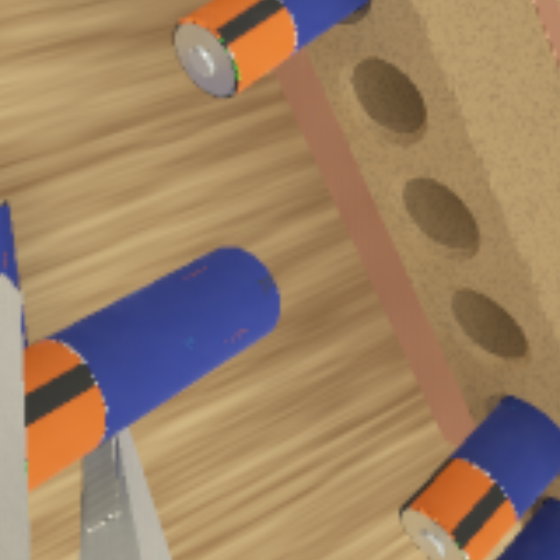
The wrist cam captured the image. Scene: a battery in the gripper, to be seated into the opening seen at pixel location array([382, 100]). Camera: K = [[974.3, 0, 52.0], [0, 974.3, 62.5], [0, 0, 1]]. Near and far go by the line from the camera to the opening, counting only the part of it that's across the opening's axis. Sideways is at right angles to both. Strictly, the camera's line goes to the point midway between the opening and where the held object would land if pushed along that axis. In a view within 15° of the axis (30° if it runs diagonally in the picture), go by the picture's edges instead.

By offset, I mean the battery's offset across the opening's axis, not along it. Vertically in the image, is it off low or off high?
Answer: Low

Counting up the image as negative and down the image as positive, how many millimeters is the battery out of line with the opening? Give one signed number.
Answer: +12.1 mm

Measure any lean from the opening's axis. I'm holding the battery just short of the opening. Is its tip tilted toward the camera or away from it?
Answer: Away from the camera.

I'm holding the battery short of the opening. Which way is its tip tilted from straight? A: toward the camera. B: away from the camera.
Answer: B

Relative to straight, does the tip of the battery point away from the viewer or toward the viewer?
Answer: away

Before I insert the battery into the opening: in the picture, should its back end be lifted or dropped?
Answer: Dropped

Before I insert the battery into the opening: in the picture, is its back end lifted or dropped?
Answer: Lifted
